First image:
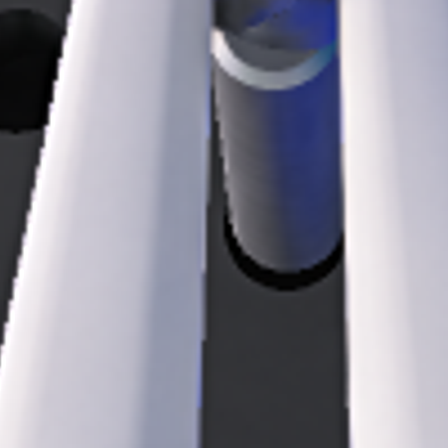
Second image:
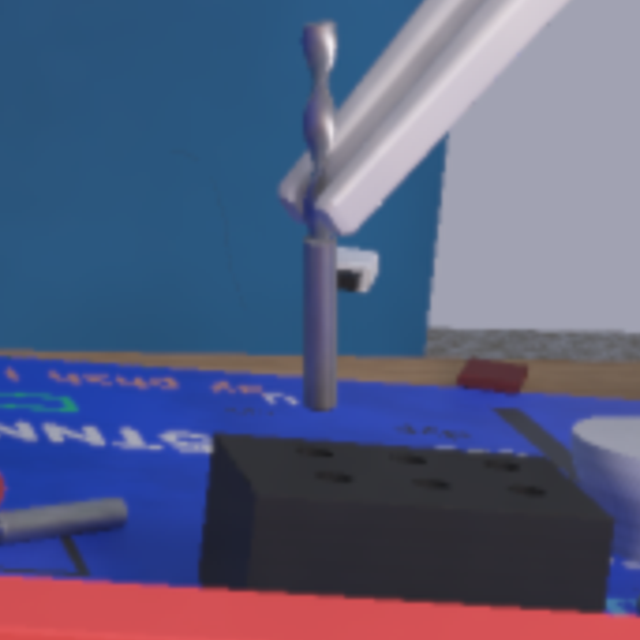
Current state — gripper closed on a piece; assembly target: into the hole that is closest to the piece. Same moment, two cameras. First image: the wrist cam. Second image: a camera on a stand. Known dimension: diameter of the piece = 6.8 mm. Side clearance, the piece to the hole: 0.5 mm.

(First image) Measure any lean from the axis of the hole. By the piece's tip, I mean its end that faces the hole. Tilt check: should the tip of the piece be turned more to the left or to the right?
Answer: left

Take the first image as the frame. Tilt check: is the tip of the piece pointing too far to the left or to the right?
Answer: right

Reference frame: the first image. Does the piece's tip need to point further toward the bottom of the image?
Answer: No

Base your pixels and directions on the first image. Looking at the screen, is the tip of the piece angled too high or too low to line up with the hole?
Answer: Too low

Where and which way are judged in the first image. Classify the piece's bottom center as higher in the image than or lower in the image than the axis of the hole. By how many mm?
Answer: Lower, 0.4 mm
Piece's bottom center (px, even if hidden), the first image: x=288, y=216
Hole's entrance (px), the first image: x=286, y=226
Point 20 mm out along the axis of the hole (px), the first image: x=291, y=190
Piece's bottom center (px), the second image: x=320, y=406
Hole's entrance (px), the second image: x=314, y=452
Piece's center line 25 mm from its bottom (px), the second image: x=319, y=286
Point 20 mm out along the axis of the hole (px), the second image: x=324, y=353
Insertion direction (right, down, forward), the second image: [-0.10, 0.99, 0.04]
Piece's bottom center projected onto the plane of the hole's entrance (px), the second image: x=315, y=452
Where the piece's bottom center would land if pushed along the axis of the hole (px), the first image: x=286, y=232
